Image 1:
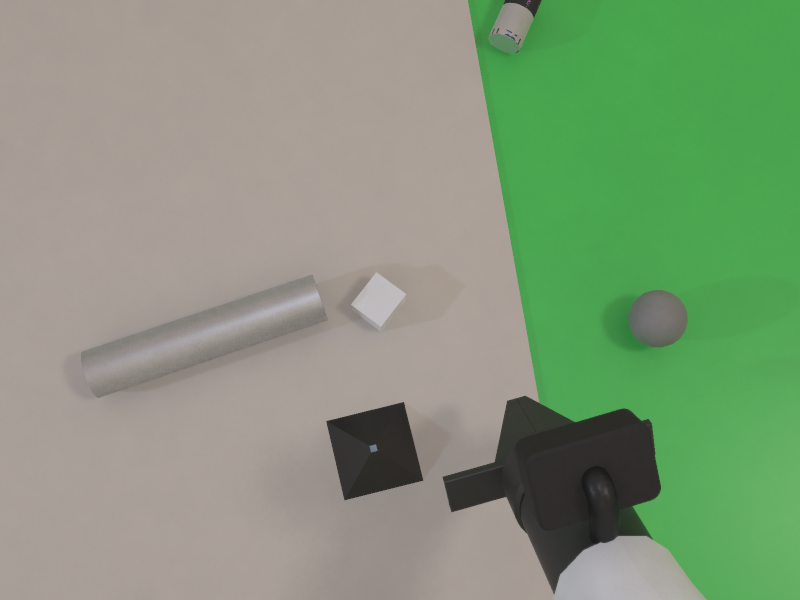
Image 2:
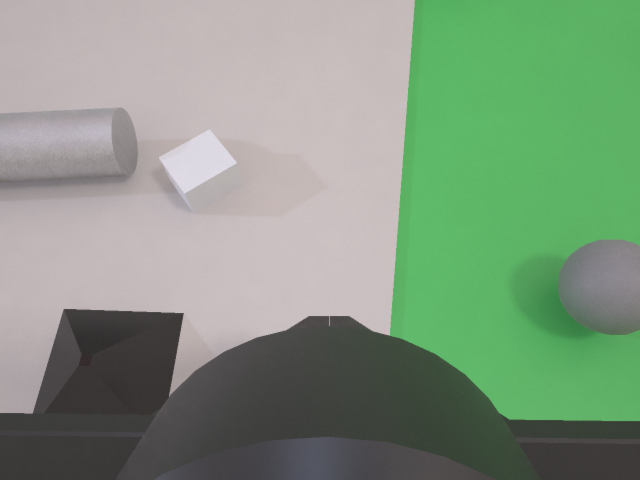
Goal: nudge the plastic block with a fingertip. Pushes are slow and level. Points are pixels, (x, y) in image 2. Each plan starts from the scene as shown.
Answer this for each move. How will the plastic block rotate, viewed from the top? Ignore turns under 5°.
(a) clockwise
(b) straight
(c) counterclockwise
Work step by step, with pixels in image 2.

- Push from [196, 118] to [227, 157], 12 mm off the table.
Center of mass: [202, 171]
Looking along the push, its line passes 15 mm left of the center of mass.
Pushing on the left turns it clockwise.
Answer: a

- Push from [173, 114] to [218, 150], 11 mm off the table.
Center of mass: [202, 171]
Looking along the push, its line passes 15 mm left of the center of mass.
Pushing on the left turns it clockwise.
Answer: a
